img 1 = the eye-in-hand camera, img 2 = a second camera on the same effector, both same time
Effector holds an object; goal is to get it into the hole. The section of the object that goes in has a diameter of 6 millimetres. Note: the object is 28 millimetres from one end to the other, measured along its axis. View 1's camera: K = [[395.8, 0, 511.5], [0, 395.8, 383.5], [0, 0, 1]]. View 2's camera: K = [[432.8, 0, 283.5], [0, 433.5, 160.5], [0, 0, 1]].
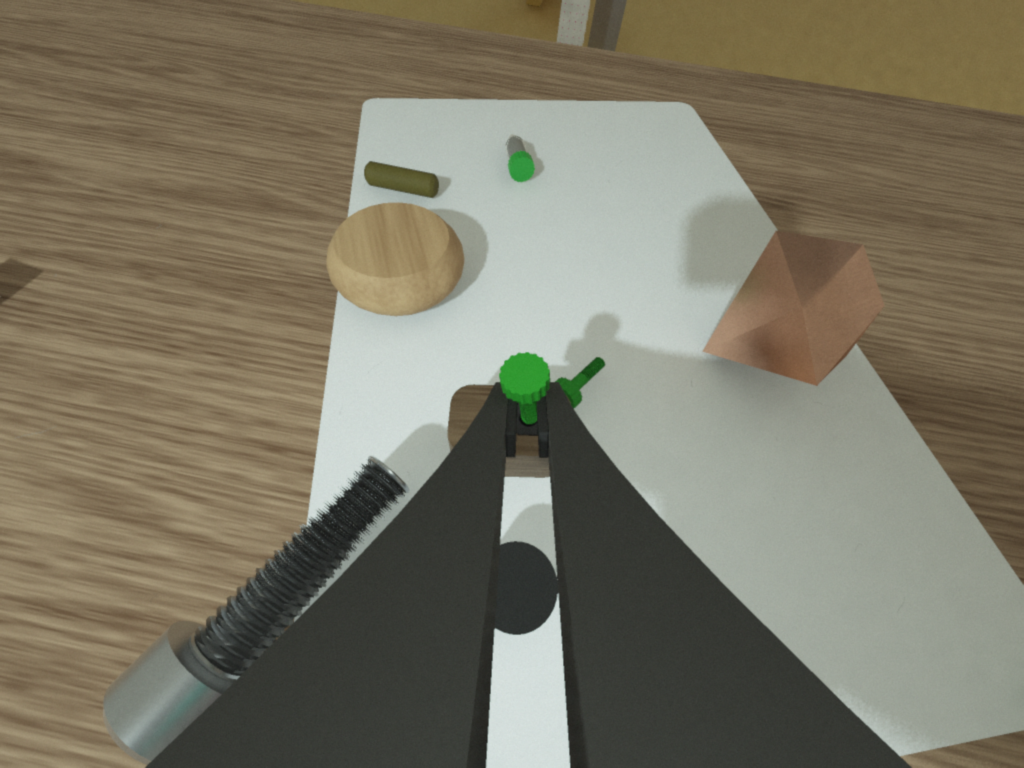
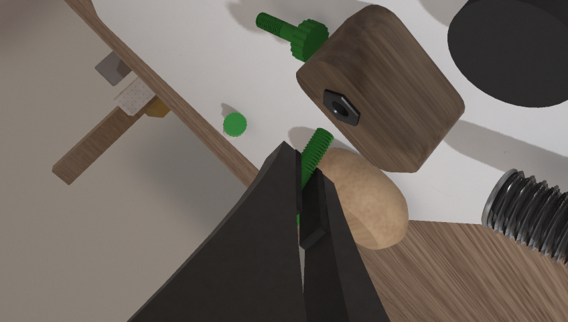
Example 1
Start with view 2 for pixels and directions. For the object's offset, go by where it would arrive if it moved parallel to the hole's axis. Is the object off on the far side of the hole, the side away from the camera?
No
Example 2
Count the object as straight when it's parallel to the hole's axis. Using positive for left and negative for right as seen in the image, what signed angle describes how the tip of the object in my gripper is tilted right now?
9°
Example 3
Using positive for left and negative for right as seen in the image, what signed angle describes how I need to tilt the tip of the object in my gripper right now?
-9°
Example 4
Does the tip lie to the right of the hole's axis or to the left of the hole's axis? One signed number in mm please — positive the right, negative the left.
1.6
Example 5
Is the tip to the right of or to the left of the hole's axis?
right
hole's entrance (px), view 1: x=528, y=417
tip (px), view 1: x=530, y=416
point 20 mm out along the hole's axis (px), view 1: x=534, y=390
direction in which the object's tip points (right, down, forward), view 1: [0.10, 0.51, 0.85]
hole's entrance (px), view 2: x=339, y=109
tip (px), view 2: x=325, y=133
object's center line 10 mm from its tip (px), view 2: x=307, y=161
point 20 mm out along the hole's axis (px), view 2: x=297, y=157
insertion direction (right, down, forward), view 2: [0.65, -0.72, 0.24]
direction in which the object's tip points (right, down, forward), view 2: [0.53, -0.82, 0.20]
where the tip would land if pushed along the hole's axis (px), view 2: x=347, y=109
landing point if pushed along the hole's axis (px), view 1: x=527, y=428
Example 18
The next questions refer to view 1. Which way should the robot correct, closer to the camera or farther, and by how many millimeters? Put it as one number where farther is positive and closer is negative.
+4.4 mm
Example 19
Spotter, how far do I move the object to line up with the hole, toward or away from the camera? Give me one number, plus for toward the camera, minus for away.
-4.4 mm
